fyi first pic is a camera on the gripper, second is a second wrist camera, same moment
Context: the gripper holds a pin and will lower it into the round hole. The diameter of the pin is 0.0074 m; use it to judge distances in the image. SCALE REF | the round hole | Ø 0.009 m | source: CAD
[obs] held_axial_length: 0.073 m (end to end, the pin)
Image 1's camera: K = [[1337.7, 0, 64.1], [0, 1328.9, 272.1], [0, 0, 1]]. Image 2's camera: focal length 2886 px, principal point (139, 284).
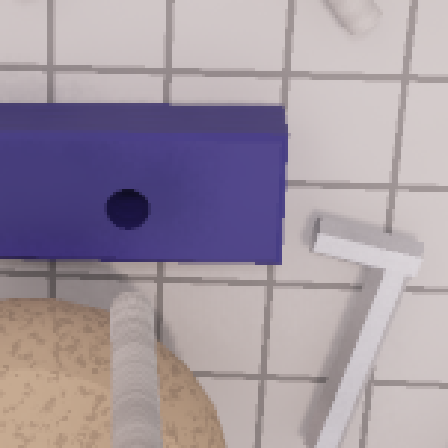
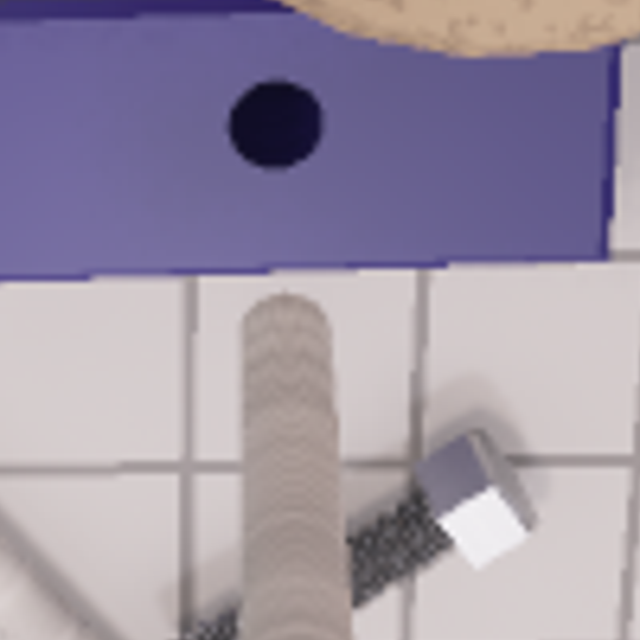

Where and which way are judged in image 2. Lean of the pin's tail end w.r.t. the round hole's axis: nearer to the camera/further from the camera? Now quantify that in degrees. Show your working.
Tip at (285, 334)
30 mm back along its center line: (293, 529)
If it were straight, that would be at (320, 530)
The difference has a component of 4.9 px nearer to the camera
At about 12.17 px/mm, that's 4.9 / 12.17 = 0.4 mm
Its tail end leans asin(0.4 / 30) = 1° that way, so its tip points further from the camera
Answer: Nearer, 1 degree
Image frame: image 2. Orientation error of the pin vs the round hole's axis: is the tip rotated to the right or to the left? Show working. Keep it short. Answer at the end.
Tip at (285, 334)
30 mm back along its center line: (293, 529)
If it were straight, that would be at (320, 530)
The difference has a component of 26.4 px to the left
At about 14.24 px/mm, that's 26.4 / 14.24 = 1.9 mm
Its tail end leans asin(1.9 / 30) = 4° that way, so its tip points to the right
Answer: Right
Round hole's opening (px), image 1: (127, 209)
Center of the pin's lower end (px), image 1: (131, 310)
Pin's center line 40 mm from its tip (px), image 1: (136, 437)
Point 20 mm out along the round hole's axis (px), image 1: (122, 251)
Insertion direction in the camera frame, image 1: [0.09, -0.44, 0.89]
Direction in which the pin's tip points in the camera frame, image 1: [0.03, -0.44, 0.90]
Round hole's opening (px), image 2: (276, 125)
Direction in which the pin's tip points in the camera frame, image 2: [0.03, -0.44, 0.90]
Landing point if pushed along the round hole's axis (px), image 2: (247, 121)
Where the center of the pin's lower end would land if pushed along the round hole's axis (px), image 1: (141, 211)
